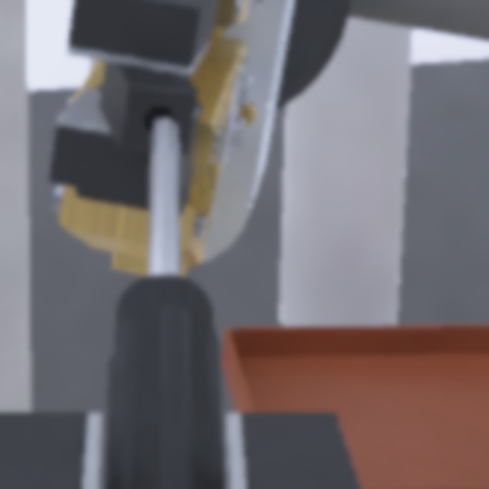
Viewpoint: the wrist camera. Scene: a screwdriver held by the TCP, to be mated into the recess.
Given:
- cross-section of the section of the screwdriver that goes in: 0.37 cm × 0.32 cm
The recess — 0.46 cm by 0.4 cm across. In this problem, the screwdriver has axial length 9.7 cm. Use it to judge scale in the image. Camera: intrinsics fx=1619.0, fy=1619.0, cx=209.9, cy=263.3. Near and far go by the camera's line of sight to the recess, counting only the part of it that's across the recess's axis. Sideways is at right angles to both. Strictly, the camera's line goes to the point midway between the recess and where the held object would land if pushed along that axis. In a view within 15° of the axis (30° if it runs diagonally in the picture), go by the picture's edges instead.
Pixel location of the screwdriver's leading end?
(164, 129)
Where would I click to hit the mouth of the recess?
(158, 120)
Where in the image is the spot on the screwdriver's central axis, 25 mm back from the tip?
(164, 217)
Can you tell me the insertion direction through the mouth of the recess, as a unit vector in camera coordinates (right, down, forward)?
[-0.18, -0.34, 0.92]
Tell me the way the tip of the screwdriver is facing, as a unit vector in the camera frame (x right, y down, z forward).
[-0.02, -0.50, 0.86]
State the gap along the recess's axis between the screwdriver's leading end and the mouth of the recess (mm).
5.3
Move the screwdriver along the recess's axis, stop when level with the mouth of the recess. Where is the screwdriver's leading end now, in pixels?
(158, 119)
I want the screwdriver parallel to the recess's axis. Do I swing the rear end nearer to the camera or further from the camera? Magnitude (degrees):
5° nearer
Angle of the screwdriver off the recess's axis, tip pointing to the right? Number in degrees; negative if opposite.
13
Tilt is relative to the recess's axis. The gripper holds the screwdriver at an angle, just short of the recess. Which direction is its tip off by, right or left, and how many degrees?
Right, 13 degrees
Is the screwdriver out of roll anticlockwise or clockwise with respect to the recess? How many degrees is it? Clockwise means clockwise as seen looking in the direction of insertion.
20° anticlockwise
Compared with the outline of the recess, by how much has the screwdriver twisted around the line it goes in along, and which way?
Anticlockwise, 20°.
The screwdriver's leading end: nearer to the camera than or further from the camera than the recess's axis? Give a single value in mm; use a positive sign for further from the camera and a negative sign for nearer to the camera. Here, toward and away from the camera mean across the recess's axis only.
-0.1
